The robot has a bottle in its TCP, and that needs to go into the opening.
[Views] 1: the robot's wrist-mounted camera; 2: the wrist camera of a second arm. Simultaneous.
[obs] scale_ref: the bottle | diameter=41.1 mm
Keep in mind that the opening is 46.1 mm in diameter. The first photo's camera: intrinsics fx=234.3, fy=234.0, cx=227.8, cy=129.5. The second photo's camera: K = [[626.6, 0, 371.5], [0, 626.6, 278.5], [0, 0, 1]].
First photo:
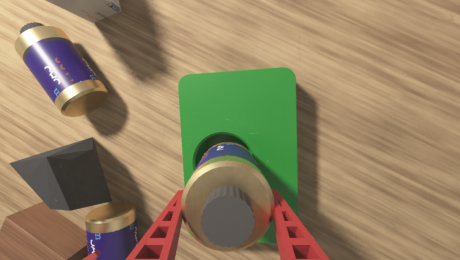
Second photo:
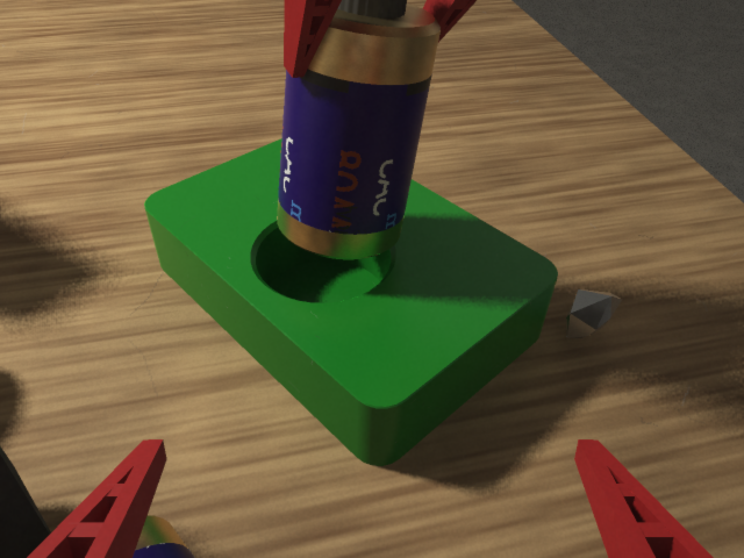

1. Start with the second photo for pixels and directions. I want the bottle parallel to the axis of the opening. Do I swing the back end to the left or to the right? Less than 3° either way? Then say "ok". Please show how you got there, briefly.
Leading end at (338, 228)
50 mm back along its center line: (358, 79)
If it were straight, that would be at (336, 87)
The difference has a component of 22.3 px to the right
At about 3.52 px/mm, that's 22.3 / 3.52 = 6.3 mm
Its back end leans asin(6.3 / 50) = 7° that way, so its leading end points to the left
=> Left
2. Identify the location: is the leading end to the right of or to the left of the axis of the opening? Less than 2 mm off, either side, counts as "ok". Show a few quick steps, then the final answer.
Leading end at (338, 228), opening at (323, 251)
Gap along the axis ≈ 8.7 mm
Pushed straight in, it lands at (338, 248)
Its miss has a component of 15.4 px to the right
Scale that way ≈ 2.93 px/mm
Offset = 15.4 / 2.93 = 5.3 mm
=> Right
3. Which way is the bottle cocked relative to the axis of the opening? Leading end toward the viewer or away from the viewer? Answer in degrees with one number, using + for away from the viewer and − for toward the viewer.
-7
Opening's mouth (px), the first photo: (223, 164)
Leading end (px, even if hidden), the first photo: (227, 169)
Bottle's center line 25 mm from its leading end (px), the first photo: (227, 179)
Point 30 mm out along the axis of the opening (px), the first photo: (214, 175)
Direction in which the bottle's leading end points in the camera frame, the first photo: [0.00, -0.07, 1.00]
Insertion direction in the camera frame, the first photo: [0.18, -0.09, 0.98]
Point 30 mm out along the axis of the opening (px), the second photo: (320, 177)
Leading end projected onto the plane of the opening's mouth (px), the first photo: (229, 166)
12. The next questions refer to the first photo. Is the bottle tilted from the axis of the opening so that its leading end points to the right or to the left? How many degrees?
10° left
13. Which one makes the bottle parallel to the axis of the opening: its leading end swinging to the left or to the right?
Right
